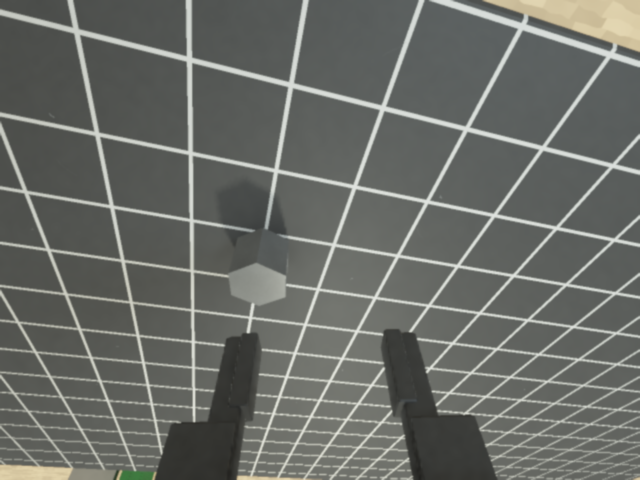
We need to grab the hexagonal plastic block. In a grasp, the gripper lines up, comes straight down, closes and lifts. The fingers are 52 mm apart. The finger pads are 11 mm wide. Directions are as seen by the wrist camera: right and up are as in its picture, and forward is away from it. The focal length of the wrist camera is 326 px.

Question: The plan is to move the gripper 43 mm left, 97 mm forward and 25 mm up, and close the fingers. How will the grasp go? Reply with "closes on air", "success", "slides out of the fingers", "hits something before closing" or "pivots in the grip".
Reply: success

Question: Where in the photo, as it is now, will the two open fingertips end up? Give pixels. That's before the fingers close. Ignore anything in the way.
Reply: (225, 265) and (297, 263)

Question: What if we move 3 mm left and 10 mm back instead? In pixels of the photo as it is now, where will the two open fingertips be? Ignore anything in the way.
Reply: (246, 349) and (378, 346)

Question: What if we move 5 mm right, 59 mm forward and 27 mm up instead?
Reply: (286, 267) and (371, 265)
